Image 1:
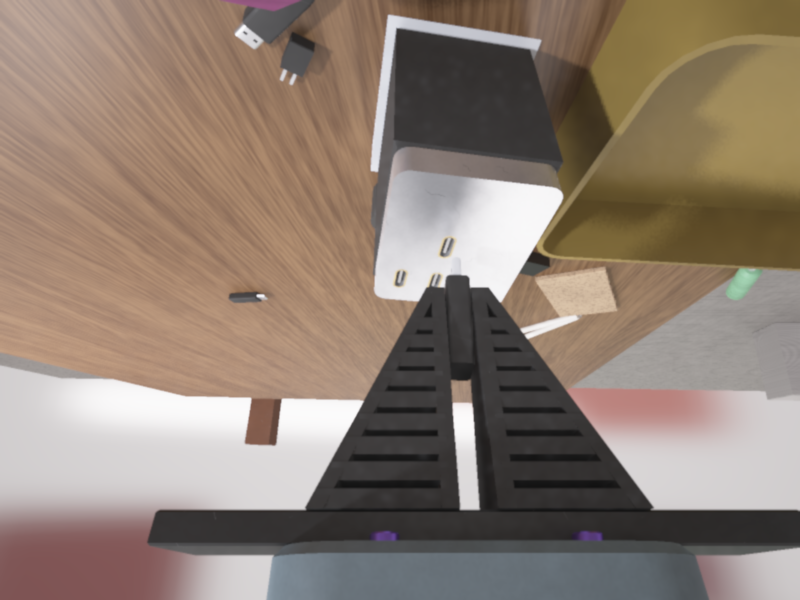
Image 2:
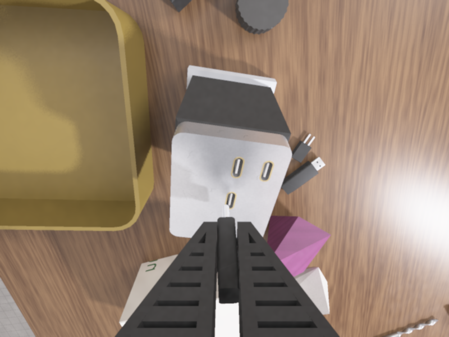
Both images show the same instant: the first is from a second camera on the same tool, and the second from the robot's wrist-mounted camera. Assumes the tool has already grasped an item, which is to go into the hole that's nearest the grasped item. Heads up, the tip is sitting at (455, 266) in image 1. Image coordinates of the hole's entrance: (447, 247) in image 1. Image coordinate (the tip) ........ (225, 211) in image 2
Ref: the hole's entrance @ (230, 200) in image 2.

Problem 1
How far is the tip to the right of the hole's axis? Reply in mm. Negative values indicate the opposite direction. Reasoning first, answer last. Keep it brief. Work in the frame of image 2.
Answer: Tip at (225, 211), hole at (230, 200)
Gap along the axis ≈ 6.5 mm
Pushed straight in, it lands at (225, 200)
Its miss has a component of 4.8 px to the left
Scale that way ≈ 2.4 px/mm
Offset = 4.8 / 2.4 = 2.0 mm
Answer: -2.0

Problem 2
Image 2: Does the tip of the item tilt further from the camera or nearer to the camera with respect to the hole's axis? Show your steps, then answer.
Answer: Tip at (225, 211)
30 mm back along its center line: (228, 286)
If it were straight, that would be at (225, 284)
The difference has a component of 2.0 px further from the camera
At about 1.81 px/mm, that's 2.0 / 1.81 = 1.1 mm
Its rear end leans asin(1.1 / 30) = 2° that way, so its tip points nearer to the camera
Answer: Nearer

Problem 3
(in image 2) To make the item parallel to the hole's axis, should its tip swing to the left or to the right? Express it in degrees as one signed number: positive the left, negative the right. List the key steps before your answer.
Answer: Tip at (225, 211)
30 mm back along its center line: (228, 286)
If it were straight, that would be at (225, 284)
The difference has a component of 3.2 px to the right
At about 3.34 px/mm, that's 3.2 / 3.34 = 1.0 mm
Its rear end leans asin(1.0 / 30) = 2° that way, so its tip points to the left
Answer: -2

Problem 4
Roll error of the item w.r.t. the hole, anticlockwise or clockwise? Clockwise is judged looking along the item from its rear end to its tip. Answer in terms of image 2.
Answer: Anticlockwise
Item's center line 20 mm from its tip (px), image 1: (457, 325)
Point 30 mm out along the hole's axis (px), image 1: (453, 338)
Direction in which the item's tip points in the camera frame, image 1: [0.03, -0.81, 0.58]
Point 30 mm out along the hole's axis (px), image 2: (231, 265)
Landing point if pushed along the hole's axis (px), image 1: (453, 248)

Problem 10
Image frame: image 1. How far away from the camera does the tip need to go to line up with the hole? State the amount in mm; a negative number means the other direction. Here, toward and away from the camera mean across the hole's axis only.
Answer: -0.6
